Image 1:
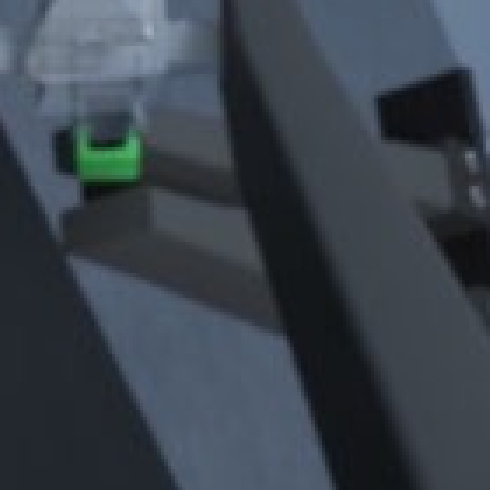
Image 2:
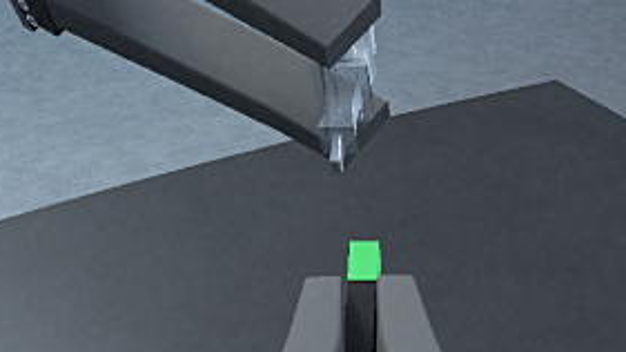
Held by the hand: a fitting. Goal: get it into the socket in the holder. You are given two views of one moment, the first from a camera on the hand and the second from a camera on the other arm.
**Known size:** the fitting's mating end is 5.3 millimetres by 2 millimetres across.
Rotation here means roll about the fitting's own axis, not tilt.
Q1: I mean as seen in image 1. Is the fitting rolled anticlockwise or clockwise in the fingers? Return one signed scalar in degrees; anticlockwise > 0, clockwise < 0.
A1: -2
